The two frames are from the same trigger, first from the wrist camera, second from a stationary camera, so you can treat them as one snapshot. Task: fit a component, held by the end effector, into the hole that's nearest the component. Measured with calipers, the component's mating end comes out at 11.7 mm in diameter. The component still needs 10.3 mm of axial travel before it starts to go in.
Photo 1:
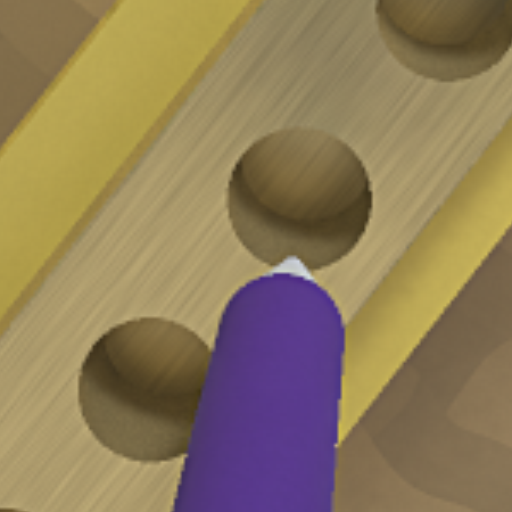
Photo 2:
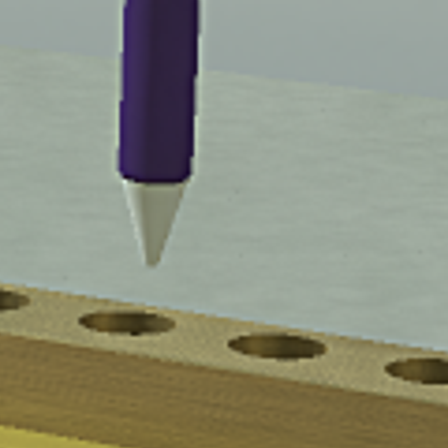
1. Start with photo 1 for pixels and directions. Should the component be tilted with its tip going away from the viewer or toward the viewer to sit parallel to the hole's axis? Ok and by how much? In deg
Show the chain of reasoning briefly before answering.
If it were straight, the component would be seen about 23° from end-on
It's seen about 23° from end-on
Its tail end leans 23 - 23 = 0°
Final answer: 0°
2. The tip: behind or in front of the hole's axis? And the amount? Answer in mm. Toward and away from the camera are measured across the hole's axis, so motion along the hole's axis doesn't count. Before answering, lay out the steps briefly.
Photo 1: tip at x=292, y=267, hole at x=299, y=199
Photo 2: tip at x=151, y=265, hole at x=127, y=322
Let g be the gap along the axis, d the offset away from photo 1's camera, and s the offset to the right in photo 1
s ≈ 0.5 mm
In photo 1 it looks 7.2 mm out along the axis: 0.36 g + 0.93 d = 7.2
In photo 2 it looks 10.2 mm out along the axis: 0.97 g + 0.01 d + 0.24 s = 10.2
Solving: g = 10.4 mm, d = 3.7 mm
Final answer: 3.7 mm behind
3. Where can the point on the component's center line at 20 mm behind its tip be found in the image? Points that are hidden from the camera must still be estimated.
x=278, y=352
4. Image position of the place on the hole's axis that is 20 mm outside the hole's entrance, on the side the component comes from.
x=287, y=270
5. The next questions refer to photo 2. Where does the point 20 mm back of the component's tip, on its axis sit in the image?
x=155, y=153
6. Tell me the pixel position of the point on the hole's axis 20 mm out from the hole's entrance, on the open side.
x=132, y=211
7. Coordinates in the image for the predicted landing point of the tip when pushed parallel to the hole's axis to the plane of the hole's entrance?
x=148, y=322
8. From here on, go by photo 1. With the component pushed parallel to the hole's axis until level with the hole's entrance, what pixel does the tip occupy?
x=298, y=231
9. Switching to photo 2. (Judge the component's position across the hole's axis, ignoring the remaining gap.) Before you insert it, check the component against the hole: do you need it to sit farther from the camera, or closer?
Closer
